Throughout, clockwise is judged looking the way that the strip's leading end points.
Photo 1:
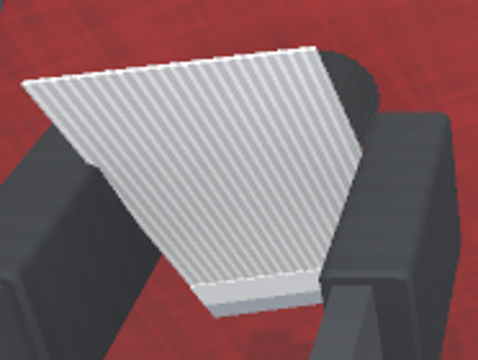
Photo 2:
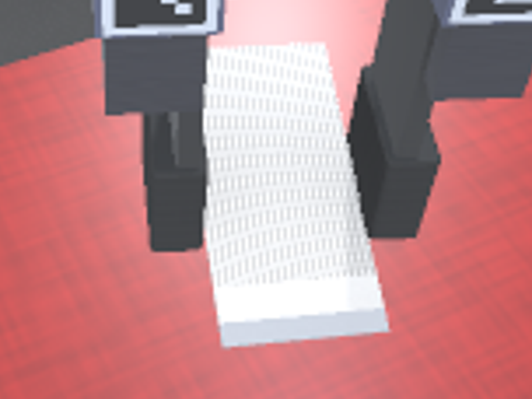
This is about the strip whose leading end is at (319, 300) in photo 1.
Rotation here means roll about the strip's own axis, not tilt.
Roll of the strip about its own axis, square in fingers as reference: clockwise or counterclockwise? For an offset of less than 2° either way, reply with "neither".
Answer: Counterclockwise
